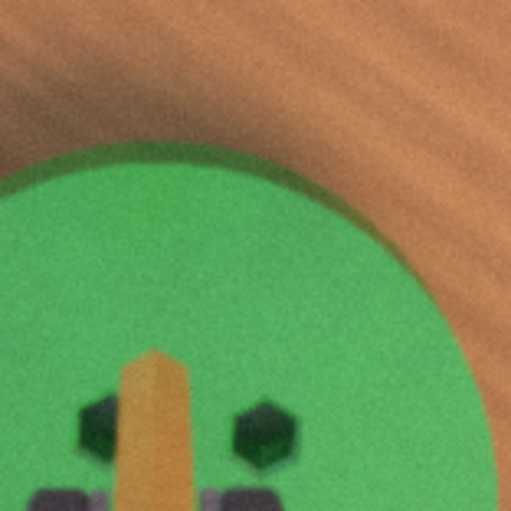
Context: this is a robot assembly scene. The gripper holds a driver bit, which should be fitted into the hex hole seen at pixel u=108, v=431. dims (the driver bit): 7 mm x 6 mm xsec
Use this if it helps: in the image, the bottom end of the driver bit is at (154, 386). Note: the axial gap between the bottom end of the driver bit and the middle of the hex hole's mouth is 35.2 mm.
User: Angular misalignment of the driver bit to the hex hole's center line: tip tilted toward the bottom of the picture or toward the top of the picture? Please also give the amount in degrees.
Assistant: 0 degrees
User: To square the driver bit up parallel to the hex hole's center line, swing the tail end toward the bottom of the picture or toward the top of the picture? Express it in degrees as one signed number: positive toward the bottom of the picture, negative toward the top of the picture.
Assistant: 0
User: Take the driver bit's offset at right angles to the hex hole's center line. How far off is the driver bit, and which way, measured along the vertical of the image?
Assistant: 14.4 mm toward the top
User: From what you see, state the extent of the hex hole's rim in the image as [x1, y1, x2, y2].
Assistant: [77, 397, 140, 464]
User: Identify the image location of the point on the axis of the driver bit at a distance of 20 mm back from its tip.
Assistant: (154, 453)
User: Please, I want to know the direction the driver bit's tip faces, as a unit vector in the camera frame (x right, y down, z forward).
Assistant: [-0.03, 0.01, 1.00]
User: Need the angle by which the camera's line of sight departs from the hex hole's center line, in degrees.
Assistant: 16
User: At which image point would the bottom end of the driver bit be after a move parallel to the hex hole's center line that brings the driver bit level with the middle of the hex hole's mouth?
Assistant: (154, 292)
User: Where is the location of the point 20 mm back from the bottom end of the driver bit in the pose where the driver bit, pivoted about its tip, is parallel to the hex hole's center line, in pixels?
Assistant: (154, 453)
